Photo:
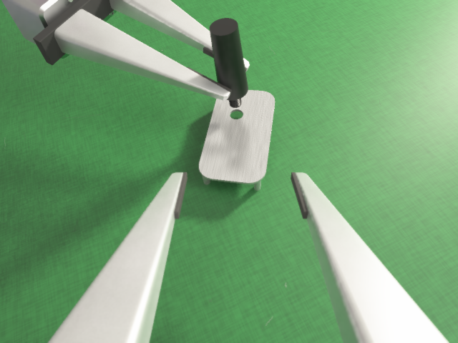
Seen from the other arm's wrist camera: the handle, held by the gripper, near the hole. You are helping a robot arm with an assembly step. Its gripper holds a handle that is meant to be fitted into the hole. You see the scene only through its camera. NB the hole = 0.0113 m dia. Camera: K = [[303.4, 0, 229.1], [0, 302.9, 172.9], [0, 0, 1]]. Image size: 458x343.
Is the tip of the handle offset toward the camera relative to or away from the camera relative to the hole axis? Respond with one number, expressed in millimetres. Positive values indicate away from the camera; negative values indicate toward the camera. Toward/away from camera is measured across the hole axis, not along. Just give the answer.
2
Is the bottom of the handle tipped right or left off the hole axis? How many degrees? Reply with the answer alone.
Right, 4 degrees
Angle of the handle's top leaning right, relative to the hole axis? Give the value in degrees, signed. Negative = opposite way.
-4
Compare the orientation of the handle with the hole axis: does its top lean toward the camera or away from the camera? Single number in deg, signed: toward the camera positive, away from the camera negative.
1
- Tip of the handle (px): (235, 103)
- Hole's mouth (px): (236, 114)
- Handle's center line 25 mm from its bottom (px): (231, 79)
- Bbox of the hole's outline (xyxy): [229, 109, 243, 119]
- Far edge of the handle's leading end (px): (235, 99)
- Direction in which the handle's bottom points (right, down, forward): [0.13, 0.52, 0.85]
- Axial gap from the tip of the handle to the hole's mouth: 11 mm
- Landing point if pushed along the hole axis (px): (236, 112)
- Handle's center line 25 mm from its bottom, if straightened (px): (233, 79)
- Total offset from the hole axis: 2 mm
